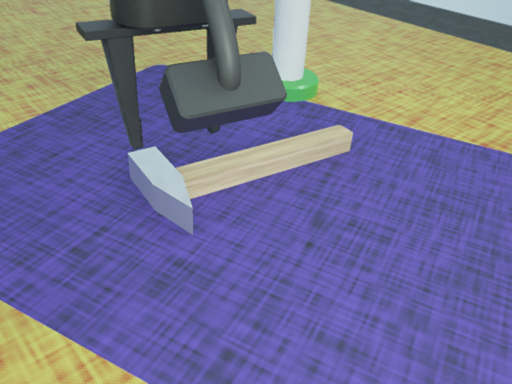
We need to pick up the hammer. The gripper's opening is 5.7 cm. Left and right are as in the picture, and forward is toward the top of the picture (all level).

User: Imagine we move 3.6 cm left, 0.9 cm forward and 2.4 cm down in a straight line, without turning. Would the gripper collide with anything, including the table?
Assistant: No
